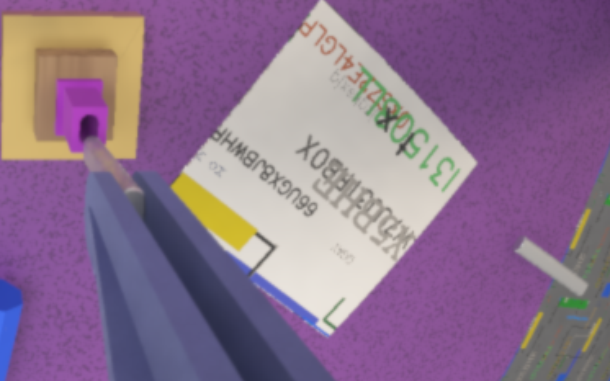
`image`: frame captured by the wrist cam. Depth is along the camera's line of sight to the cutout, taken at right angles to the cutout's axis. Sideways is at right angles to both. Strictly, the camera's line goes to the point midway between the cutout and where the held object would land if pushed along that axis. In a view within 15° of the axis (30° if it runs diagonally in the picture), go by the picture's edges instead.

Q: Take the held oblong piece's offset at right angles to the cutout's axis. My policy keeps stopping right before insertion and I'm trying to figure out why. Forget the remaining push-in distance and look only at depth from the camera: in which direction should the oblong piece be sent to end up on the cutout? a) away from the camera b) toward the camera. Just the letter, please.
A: b

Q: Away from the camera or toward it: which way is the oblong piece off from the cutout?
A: away

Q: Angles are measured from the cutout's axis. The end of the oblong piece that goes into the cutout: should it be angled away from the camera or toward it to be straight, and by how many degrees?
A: Toward the camera, 11°

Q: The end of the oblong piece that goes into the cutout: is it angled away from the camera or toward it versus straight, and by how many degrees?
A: Away from the camera, 11°
